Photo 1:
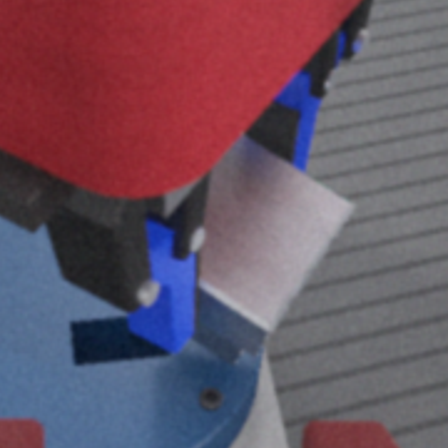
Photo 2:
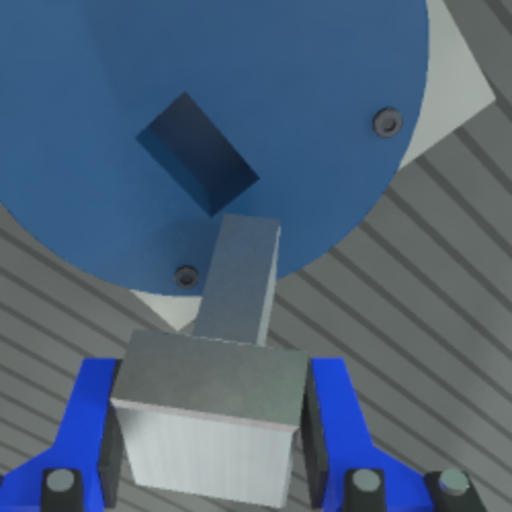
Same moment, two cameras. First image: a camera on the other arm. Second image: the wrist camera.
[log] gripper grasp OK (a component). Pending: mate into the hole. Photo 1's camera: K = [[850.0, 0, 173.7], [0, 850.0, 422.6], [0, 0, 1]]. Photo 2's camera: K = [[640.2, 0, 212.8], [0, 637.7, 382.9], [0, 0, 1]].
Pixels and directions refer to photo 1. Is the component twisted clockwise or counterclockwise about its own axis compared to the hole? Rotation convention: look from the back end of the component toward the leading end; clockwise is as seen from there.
Clockwise

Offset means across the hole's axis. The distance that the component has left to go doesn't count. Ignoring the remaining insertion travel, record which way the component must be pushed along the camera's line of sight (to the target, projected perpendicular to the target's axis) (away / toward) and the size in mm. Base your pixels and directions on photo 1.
Away, 1.7 mm

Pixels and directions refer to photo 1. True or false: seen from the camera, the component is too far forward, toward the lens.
True

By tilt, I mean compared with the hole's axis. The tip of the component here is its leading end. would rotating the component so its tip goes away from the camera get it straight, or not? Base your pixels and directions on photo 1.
no

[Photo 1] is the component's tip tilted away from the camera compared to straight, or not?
yes

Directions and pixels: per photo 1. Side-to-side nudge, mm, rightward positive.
-25.7 mm

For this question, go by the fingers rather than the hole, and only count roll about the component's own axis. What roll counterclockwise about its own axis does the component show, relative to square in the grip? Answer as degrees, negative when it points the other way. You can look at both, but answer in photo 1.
1

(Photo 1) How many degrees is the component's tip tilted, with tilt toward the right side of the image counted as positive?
-4°

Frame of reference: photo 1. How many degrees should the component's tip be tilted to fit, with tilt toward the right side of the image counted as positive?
4°
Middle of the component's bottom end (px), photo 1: (208, 323)
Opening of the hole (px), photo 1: (119, 338)
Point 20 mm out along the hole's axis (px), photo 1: (115, 293)
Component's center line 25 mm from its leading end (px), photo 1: (220, 287)
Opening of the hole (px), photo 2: (198, 158)
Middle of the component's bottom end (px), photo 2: (250, 254)
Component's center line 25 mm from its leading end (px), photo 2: (234, 327)
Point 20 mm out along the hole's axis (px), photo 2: (199, 194)
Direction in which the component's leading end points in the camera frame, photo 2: [0.19, -0.81, 0.55]
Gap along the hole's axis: 8.7 mm
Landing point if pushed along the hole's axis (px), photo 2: (248, 238)
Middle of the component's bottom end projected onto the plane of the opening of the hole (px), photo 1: (207, 341)

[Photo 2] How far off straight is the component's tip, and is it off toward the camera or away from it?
13°, toward the camera

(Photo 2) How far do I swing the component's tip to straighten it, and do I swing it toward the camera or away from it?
13°, away from the camera

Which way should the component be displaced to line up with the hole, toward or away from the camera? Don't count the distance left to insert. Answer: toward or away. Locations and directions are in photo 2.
toward

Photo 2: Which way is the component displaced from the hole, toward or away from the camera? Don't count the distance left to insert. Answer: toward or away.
away
